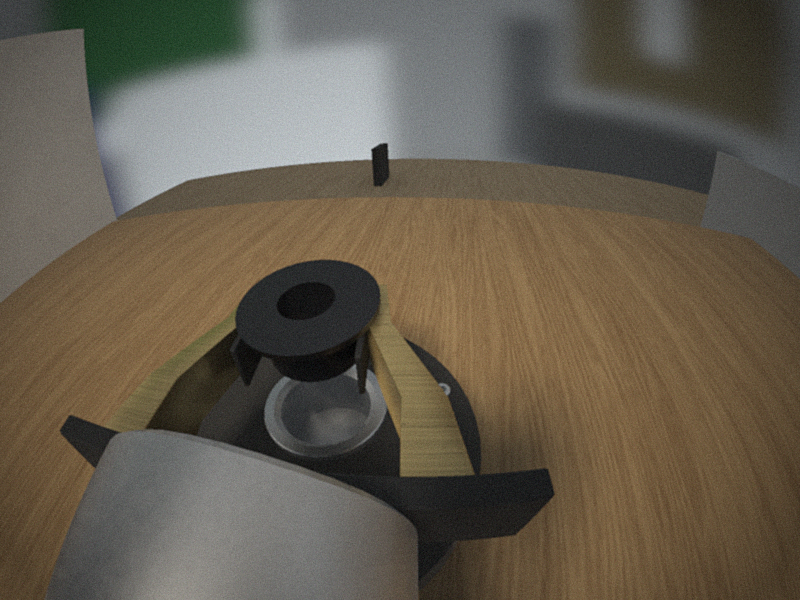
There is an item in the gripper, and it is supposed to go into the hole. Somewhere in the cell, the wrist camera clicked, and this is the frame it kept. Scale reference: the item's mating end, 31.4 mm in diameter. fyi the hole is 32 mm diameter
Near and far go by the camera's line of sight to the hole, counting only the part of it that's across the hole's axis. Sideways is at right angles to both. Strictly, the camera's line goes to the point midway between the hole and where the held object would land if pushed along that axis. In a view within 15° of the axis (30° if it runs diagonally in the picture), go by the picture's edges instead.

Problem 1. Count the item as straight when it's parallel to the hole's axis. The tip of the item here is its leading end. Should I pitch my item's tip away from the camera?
No.
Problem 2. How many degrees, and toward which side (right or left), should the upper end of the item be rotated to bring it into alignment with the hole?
2° to the right
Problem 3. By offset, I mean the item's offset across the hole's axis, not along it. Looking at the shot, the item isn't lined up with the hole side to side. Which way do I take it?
Left
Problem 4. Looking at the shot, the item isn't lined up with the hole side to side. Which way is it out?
Right
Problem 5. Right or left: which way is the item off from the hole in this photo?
It's off to the right.
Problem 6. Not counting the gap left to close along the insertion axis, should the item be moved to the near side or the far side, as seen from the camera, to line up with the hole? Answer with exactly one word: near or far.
near
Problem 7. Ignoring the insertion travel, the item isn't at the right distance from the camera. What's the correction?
Bring it closer to the camera.
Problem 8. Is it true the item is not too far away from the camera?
No
